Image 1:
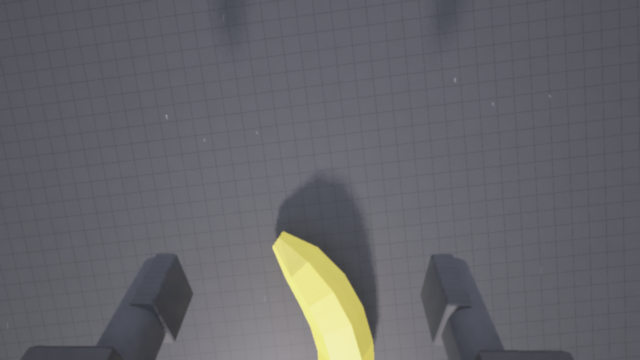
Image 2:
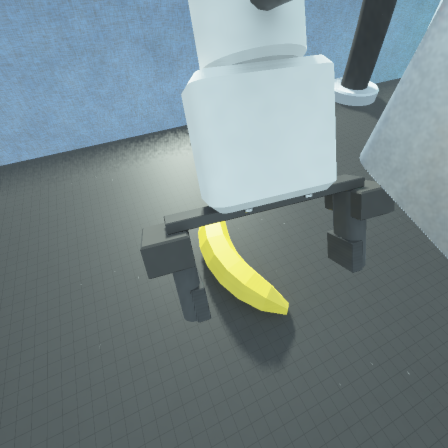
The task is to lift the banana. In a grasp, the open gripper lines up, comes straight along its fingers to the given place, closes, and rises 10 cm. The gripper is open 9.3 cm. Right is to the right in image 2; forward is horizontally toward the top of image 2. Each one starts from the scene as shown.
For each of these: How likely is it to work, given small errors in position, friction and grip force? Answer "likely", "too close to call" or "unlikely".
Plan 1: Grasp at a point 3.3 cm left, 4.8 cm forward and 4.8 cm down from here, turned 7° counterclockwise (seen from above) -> likely
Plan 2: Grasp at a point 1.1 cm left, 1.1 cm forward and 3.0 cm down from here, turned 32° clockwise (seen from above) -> unlikely
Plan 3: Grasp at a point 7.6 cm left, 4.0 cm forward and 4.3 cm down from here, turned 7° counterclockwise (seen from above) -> unlikely
